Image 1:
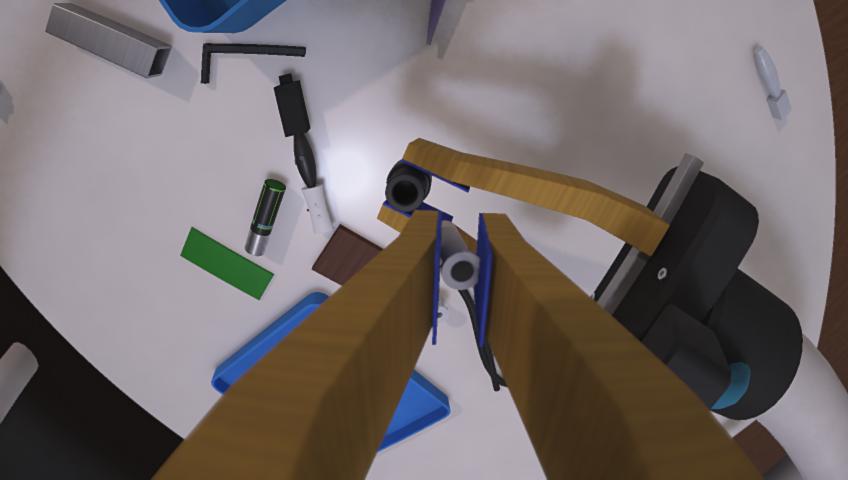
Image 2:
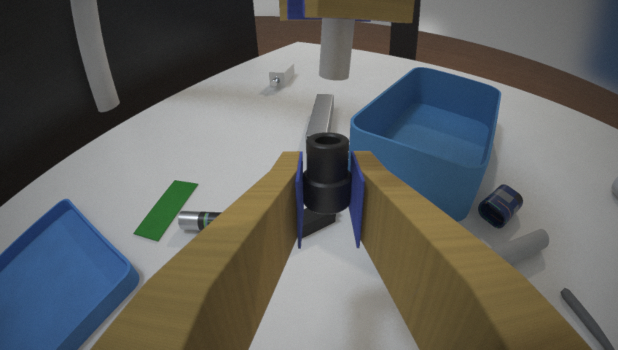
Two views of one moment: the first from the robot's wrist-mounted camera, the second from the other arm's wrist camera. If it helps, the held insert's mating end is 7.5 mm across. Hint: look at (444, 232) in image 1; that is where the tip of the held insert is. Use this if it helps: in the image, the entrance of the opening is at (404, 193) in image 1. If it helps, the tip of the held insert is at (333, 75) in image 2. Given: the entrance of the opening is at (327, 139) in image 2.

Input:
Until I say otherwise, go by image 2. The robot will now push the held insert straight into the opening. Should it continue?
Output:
Not yet. Swing the held insert's back end 4° left and 10° away from the camera, pivoting on its tip. Shift the held insert 1.6 mm left and 15.0 mm away from the camera. Then slide it straight in.
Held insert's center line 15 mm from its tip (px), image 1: (454, 253)
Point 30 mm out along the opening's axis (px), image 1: (393, 222)
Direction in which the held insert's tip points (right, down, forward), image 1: [-0.12, -0.38, 0.92]
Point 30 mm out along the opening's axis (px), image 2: (327, 44)
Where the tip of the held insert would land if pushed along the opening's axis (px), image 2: (332, 159)
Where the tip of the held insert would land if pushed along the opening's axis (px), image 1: (445, 208)
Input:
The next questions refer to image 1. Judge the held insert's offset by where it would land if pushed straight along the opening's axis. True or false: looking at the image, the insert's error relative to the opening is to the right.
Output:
True
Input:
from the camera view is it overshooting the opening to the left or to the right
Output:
to the right
